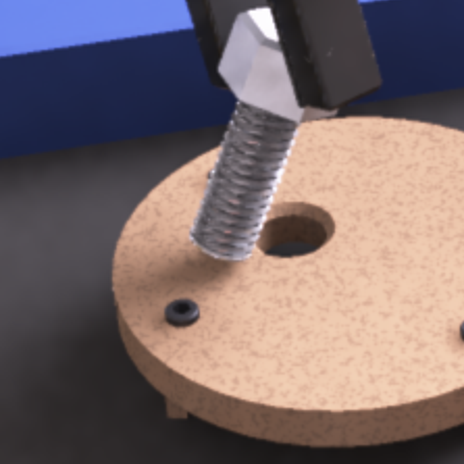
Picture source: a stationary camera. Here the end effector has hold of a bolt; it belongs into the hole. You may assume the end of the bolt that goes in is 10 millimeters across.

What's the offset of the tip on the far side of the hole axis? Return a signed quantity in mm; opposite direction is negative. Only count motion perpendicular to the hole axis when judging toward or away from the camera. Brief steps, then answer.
Tip at (219, 245), hole at (289, 229)
Gap along the axis ≈ 3.2 mm
Pushed straight in, it lands at (221, 262)
Its miss has a component of 26.7 px closer to the camera
Scale that way ≈ 4.15 px/mm
Offset = 26.7 / 4.15 = 6.4 mm
=> -6.4

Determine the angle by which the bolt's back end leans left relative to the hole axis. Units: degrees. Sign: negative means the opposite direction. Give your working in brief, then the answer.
Tip at (219, 245)
20 mm back along its center line: (263, 127)
If it were straight, that would be at (208, 134)
The difference has a component of 56.0 px right
At about 7.0 px/mm, that's 56.0 / 7.0 = 8.0 mm
Its back end leans asin(8.0 / 20) = 24° that way, so its tip points left
=> -24

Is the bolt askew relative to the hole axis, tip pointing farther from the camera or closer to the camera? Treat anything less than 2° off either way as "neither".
Closer
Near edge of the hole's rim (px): (292, 251)
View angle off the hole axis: 52°
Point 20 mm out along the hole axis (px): (280, 120)
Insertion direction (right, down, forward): [0.06, 0.76, 0.65]
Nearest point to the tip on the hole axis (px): (288, 212)
